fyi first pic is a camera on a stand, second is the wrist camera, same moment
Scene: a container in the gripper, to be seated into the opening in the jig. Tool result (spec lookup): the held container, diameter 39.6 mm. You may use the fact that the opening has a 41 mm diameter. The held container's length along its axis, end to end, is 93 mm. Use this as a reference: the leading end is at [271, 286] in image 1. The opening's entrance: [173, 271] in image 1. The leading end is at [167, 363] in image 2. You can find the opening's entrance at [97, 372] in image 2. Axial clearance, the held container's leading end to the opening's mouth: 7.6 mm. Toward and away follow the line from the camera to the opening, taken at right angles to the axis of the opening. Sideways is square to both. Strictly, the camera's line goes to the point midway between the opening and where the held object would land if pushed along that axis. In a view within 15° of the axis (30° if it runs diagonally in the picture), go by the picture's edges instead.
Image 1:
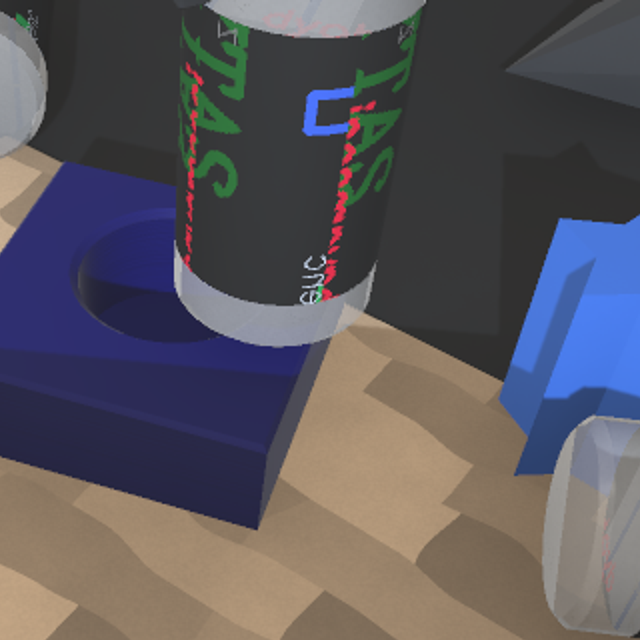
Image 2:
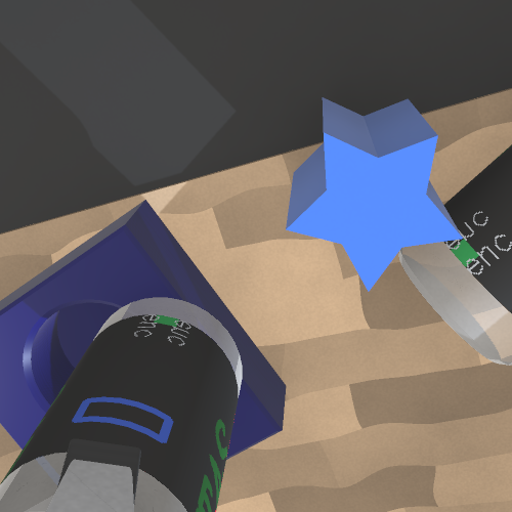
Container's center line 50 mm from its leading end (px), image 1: [297, 58]
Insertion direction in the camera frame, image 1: [-0.02, 0.64, 0.77]
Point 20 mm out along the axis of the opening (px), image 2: [74, 412]
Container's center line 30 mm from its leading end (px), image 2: [140, 431]
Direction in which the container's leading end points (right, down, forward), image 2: [0.17, -0.29, 0.94]
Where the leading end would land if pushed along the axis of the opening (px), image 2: [173, 349]
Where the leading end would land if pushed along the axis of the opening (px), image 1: [268, 314]
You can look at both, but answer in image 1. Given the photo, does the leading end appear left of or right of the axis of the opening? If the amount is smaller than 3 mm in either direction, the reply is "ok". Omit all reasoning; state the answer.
Right
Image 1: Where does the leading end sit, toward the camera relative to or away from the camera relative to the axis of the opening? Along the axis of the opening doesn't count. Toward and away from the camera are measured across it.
Toward
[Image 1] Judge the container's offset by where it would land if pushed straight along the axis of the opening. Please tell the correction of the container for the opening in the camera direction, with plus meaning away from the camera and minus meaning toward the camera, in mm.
+12 mm
